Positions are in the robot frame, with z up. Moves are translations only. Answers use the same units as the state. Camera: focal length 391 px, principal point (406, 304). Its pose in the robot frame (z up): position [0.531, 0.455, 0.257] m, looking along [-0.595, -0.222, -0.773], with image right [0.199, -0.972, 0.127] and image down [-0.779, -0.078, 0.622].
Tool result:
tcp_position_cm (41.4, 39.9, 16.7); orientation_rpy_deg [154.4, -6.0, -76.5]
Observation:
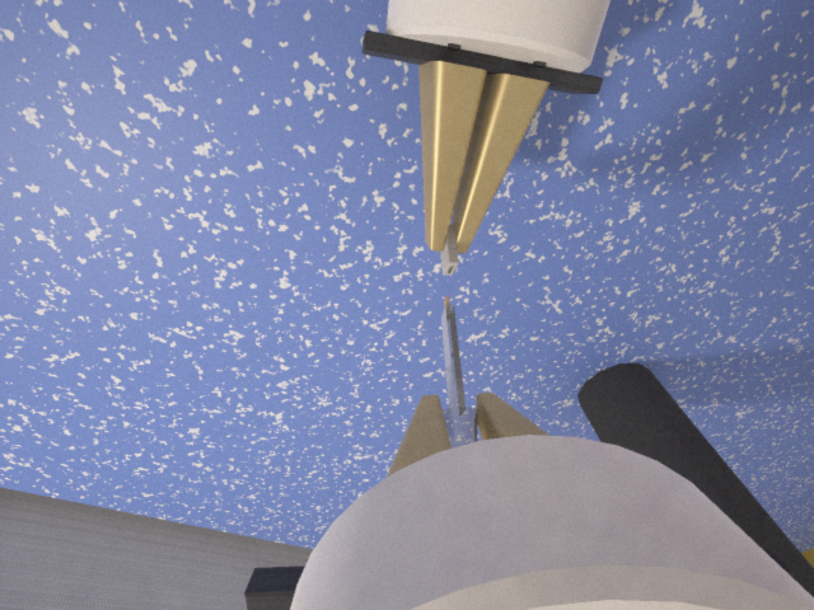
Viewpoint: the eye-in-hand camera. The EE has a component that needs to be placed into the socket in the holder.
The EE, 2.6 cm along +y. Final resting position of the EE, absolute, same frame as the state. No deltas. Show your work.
Now at (41.4, 39.9, 16.7)
Move by (0.0, 2.6, 0.0)
x: 41.4 + 0.0 = 41.4
y: 39.9 + 2.6 = 42.5
z: 16.7 + 0.0 = 16.7
Answer: (41.4, 42.5, 16.7)
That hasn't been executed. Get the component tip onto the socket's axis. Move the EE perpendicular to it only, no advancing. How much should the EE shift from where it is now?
(0.3, -0.3, 0.1)
